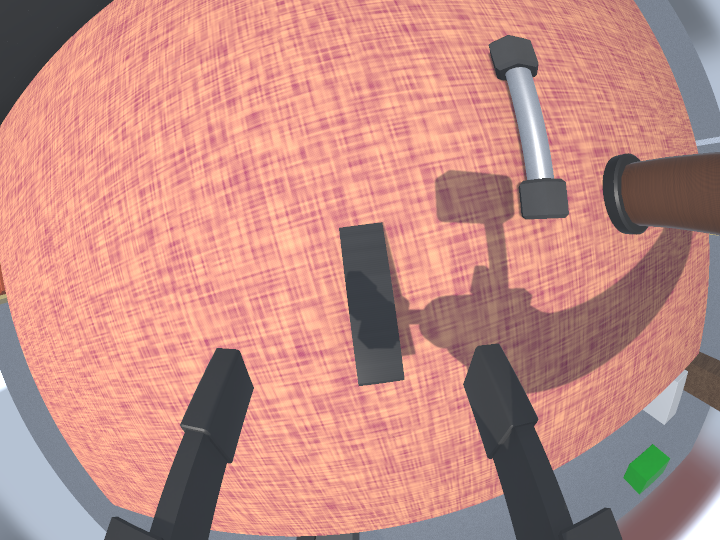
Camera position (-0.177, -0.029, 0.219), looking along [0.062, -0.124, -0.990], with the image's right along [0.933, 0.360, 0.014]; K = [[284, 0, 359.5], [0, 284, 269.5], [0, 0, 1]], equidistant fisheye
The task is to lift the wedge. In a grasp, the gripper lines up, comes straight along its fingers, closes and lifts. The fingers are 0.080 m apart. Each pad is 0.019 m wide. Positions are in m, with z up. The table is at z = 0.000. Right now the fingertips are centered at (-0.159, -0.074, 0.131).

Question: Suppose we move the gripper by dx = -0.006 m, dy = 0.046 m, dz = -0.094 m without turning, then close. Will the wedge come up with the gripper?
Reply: No.

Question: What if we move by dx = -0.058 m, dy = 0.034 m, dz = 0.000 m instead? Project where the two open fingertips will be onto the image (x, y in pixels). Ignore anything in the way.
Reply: (142, 227) and (351, 213)

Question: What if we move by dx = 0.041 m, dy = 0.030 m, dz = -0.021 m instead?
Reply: (380, 320) and (547, 310)

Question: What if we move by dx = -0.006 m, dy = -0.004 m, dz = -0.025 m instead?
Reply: (252, 347) and (433, 346)

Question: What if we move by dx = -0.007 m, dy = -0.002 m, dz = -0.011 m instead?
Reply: (240, 354) and (443, 354)
